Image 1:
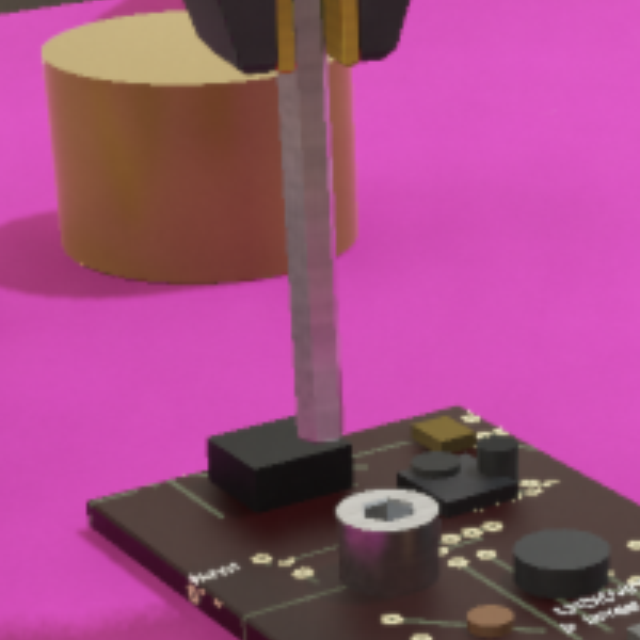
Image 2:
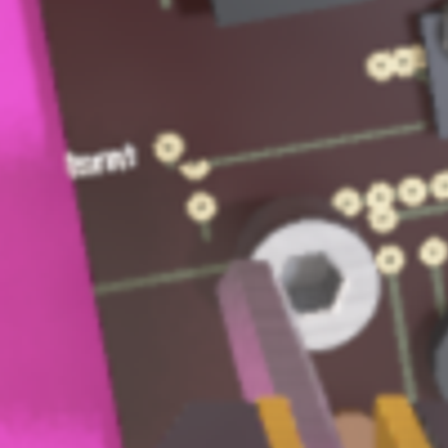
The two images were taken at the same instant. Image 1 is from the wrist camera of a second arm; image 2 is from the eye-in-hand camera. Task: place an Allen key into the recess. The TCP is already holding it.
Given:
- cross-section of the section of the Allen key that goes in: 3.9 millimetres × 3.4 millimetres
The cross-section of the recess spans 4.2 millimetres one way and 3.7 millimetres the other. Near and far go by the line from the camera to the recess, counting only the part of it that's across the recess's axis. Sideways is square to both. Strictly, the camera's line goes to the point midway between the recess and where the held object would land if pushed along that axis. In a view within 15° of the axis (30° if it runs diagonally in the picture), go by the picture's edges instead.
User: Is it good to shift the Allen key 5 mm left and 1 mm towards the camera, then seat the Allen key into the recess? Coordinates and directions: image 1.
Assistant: Not yet. That move goes the wrong way. Roll the Allen key 10 degrees counterclockwise, as seen from its tail end. Shift the Allen key 5 mm right and 1 mm towards the camera. Then guide it straight in.
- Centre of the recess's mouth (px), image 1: (387, 509)
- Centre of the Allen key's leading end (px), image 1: (321, 435)
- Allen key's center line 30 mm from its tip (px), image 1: (301, 48)
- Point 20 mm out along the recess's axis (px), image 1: (378, 267)
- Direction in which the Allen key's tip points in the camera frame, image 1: [0.00, 0.86, 0.51]
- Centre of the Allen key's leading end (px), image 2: (250, 286)
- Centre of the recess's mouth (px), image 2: (311, 286)
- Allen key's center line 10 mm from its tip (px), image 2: (270, 352)
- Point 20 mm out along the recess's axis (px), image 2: (368, 423)
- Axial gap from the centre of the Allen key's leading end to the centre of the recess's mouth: 6 mm
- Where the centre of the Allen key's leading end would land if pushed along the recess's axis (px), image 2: (238, 251)
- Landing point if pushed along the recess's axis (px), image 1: (324, 509)
